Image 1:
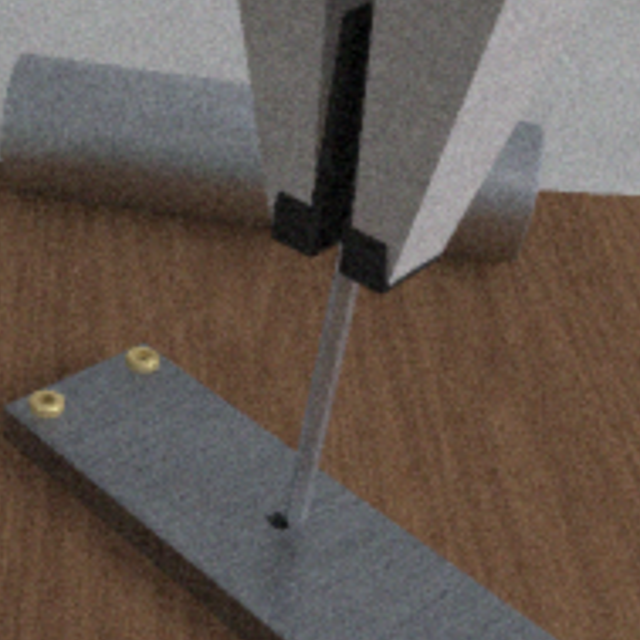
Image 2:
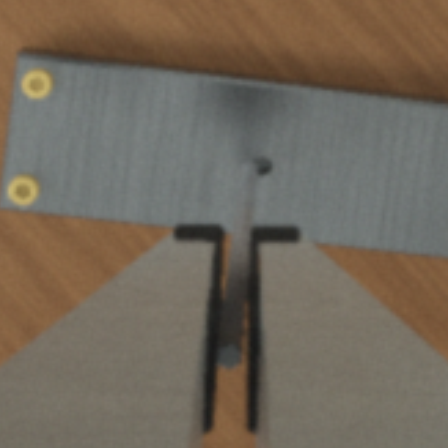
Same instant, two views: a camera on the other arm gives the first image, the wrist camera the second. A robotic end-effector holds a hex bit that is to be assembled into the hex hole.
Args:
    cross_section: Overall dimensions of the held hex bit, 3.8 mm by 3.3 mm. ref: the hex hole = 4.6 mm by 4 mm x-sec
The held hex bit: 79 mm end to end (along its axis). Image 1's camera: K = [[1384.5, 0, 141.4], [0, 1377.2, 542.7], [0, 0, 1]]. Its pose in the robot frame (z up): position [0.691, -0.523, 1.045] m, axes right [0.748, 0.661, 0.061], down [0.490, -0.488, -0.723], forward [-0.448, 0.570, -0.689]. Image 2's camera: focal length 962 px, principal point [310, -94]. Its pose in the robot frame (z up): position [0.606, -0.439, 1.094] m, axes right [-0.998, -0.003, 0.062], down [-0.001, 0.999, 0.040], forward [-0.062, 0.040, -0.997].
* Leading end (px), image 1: [294, 518]
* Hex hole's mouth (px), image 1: [279, 521]
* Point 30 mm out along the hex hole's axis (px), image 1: [305, 375]
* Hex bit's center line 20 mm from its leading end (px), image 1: [315, 425]
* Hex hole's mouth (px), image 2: [262, 166]
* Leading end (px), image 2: [249, 169]
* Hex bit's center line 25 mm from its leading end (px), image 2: [244, 210]
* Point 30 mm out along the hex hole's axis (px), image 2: [264, 217]
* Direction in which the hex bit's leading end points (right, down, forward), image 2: [-0.03, -0.03, 1.00]
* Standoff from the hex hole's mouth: 2.6 mm
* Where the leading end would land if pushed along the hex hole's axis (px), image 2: [249, 165]
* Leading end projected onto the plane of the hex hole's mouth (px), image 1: [292, 529]

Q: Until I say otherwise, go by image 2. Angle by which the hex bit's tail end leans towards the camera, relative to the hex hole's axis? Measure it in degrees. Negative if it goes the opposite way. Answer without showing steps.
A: 1

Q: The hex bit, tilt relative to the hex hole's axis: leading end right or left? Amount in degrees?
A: 2 deg right

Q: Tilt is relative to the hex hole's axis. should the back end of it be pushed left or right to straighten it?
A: right

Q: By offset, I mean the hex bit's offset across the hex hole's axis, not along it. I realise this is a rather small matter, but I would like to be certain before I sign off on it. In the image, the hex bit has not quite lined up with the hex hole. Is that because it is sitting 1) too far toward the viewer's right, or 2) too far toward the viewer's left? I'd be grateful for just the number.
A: 2

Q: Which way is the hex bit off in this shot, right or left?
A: It's off to the left.

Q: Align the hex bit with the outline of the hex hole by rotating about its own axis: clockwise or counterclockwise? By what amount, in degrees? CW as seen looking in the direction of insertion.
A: Hard to tell from this view: probably between 31 deg clockwise and 6 deg counterclockwise. I'd look again from closer, or from another side.

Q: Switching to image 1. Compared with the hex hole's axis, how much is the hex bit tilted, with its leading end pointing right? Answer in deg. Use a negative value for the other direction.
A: -1
